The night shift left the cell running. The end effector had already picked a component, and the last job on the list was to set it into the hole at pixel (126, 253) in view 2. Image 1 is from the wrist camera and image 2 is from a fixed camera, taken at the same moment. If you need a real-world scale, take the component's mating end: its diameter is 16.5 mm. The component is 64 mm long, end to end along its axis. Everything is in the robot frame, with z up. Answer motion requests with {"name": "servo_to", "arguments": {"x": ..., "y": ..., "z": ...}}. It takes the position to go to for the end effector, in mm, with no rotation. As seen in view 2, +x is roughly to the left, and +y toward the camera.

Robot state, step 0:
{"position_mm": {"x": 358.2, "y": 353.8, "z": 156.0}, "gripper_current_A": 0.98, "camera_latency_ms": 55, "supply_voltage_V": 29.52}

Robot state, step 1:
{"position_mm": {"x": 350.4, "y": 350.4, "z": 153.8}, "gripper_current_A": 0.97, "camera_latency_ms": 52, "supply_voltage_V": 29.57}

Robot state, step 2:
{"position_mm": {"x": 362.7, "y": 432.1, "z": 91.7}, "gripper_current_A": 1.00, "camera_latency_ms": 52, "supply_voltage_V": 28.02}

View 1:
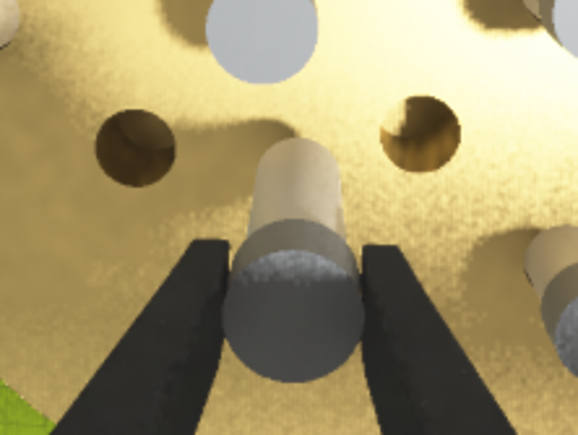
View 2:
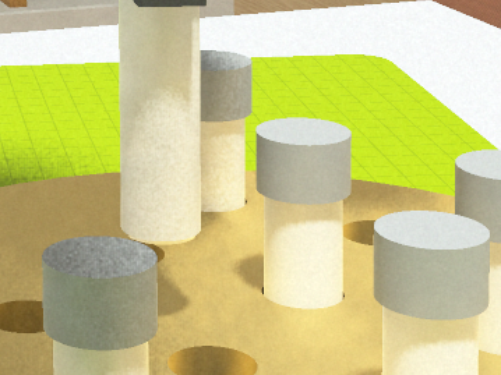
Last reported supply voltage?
28.02 V

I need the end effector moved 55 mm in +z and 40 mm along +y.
{"name": "servo_to", "arguments": {"x": 362.7, "y": 472.1, "z": 146.7}}

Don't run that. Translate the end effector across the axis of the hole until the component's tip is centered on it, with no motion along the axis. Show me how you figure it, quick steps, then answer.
Now at {"x": 362.7, "y": 432.1, "z": 91.7}
Move by {"x": 5.8, "y": -34.3, "z": 0.0}
x: 362.7 + 5.8 = 368.5
y: 432.1 - 34.3 = 397.8
z: 91.7 + 0.0 = 91.7
So: {"name": "servo_to", "arguments": {"x": 368.5, "y": 397.8, "z": 91.7}}
